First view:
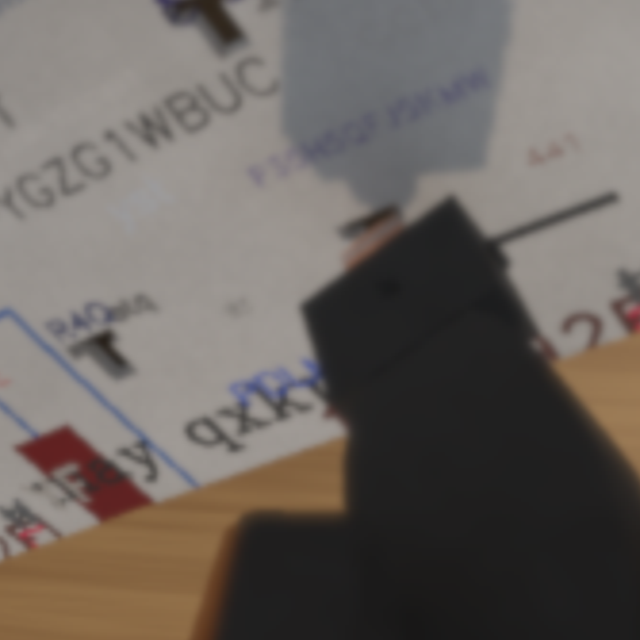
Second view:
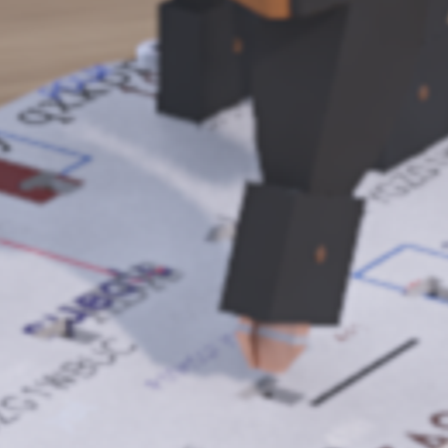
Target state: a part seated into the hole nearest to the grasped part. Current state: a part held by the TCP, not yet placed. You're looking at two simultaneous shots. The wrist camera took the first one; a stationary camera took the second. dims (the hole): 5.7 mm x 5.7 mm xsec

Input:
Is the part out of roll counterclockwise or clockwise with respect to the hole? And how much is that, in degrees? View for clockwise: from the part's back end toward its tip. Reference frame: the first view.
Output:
2 degrees counterclockwise
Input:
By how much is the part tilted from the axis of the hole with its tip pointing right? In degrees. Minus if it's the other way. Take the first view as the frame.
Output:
-16
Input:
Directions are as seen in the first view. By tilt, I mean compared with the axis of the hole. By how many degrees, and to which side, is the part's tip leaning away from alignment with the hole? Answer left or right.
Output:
16 degrees, left
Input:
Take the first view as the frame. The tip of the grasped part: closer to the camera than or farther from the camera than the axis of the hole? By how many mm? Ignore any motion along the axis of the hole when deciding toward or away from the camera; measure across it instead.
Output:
1.5 mm closer
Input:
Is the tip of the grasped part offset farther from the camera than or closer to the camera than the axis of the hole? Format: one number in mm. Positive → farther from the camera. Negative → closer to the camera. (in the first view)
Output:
-1.5
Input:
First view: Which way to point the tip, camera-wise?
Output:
Toward the camera.
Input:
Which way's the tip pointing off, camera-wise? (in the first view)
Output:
Away from the camera.
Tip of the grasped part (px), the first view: (381, 239)
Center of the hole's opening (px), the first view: (383, 240)
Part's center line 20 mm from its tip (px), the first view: (447, 394)
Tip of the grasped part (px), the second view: (268, 371)
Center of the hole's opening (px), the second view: (274, 393)
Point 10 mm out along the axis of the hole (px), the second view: (277, 293)
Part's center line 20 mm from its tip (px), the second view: (313, 159)
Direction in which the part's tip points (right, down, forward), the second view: [-0.21, 0.97, 0.13]
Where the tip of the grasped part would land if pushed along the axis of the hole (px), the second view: (267, 386)
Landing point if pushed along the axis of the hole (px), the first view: (383, 225)
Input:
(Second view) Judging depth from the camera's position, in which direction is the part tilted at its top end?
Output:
Away from the camera's position
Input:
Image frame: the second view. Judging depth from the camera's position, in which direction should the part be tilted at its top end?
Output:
Toward the camera's position
